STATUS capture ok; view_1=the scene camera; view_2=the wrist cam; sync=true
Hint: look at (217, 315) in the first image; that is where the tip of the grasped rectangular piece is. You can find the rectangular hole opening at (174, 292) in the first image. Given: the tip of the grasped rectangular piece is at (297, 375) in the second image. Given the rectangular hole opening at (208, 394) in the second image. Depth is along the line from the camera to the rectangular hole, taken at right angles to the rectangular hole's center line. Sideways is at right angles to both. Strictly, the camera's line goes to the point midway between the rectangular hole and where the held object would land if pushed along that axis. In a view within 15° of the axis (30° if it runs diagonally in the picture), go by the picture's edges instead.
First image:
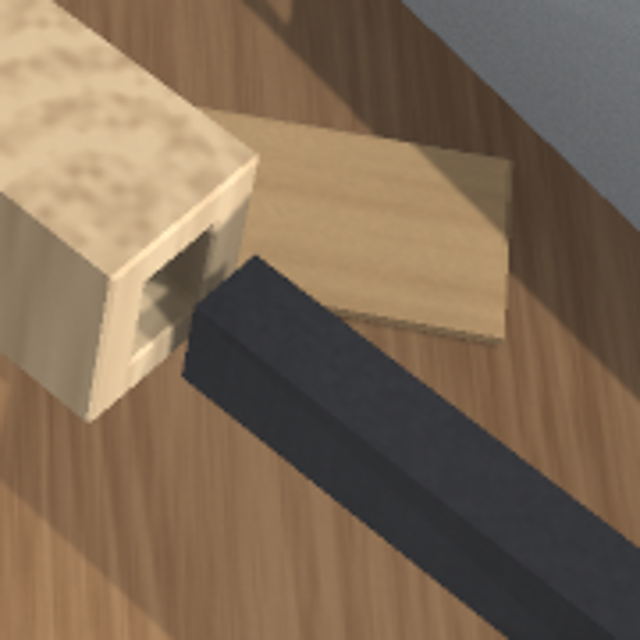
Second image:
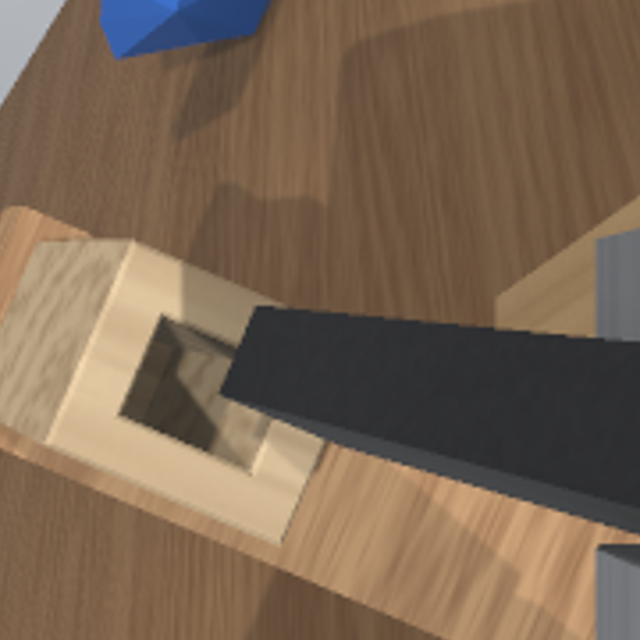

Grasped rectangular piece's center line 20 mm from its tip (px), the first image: (416, 471)
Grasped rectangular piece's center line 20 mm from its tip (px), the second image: (433, 403)
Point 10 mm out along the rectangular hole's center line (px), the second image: (259, 408)
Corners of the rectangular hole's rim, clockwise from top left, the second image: (164, 315), (295, 372), (252, 472), (121, 415)
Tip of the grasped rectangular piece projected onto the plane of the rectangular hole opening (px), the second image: (287, 373)
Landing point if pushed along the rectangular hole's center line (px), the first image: (199, 301)
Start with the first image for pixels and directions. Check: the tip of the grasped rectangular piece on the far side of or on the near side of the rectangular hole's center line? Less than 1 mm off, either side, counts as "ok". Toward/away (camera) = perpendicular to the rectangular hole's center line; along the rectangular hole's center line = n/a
Far side
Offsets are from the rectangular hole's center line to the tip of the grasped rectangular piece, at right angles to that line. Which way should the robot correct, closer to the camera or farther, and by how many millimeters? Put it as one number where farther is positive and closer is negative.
-6.4 mm
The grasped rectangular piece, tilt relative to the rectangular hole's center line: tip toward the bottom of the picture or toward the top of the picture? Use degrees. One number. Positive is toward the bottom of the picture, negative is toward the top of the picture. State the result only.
0
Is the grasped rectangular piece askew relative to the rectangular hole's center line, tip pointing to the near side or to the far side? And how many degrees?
0 deg
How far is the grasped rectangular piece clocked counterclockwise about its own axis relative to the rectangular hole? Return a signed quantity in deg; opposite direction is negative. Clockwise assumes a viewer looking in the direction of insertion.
0
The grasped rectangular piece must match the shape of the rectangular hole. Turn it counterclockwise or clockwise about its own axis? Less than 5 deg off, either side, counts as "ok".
ok
